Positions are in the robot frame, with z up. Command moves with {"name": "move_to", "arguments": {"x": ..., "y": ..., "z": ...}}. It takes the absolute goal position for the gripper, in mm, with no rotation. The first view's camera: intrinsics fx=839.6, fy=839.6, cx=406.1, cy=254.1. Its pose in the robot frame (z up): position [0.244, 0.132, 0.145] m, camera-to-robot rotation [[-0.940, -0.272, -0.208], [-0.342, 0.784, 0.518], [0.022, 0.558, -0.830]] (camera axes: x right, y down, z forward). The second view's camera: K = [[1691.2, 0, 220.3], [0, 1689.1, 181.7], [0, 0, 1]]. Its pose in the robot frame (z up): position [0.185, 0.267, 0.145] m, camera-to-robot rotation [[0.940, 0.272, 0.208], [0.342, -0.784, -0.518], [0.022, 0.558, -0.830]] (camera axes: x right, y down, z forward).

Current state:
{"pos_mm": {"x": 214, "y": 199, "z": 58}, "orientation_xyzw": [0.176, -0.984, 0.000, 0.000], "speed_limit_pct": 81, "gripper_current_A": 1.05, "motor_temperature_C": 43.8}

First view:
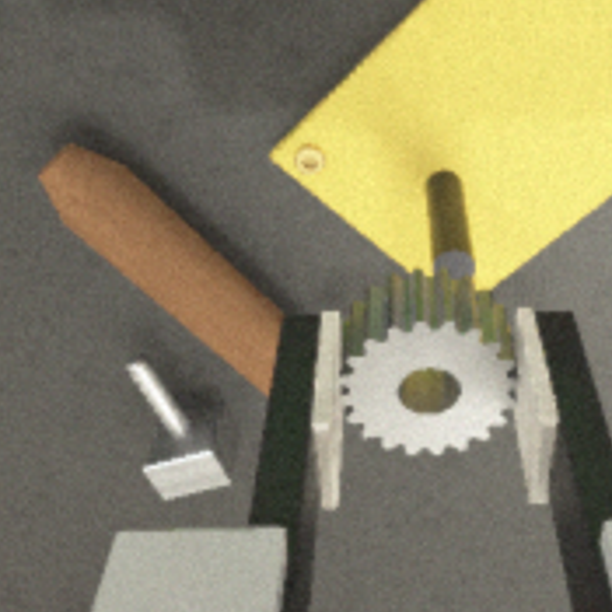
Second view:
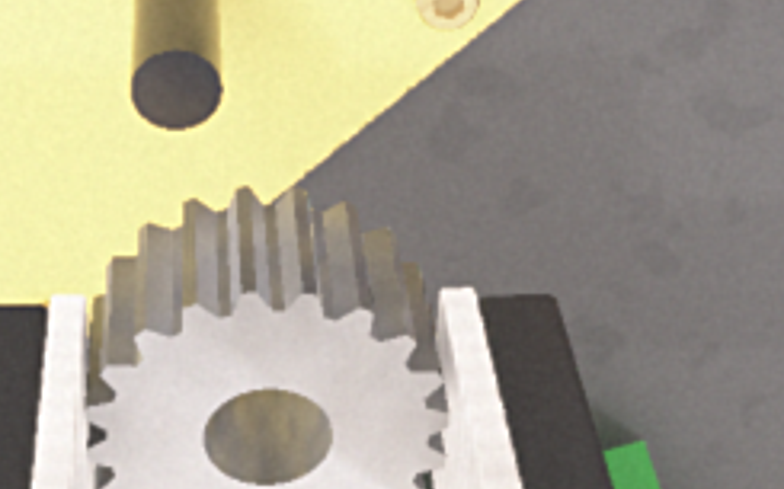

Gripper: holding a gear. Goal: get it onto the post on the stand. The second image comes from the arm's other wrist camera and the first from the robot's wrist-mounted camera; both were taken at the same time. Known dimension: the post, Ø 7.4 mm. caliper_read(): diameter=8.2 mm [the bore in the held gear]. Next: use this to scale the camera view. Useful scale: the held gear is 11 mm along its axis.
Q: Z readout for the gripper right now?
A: 58 mm

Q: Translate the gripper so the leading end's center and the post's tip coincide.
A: {"name": "move_to", "arguments": {"x": 207, "y": 202, "z": 35}}
